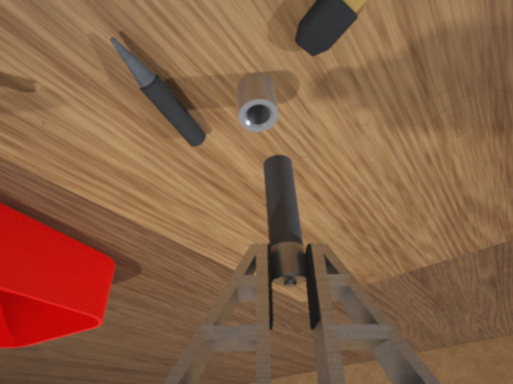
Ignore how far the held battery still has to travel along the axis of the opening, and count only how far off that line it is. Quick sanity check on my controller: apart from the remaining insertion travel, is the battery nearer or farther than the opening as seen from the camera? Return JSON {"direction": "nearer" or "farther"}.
{"direction": "nearer"}
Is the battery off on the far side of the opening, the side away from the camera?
No
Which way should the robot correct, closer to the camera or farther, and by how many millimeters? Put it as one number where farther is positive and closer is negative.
+2.6 mm
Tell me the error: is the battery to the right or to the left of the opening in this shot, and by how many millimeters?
To the right, 4.8 millimeters
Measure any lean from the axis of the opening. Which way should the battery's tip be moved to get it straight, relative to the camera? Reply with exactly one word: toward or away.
away
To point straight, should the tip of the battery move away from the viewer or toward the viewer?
away
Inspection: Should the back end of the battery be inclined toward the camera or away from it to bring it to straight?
The back end should be inclined 5° toward the camera.
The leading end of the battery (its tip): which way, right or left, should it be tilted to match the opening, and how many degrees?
Left, 2°
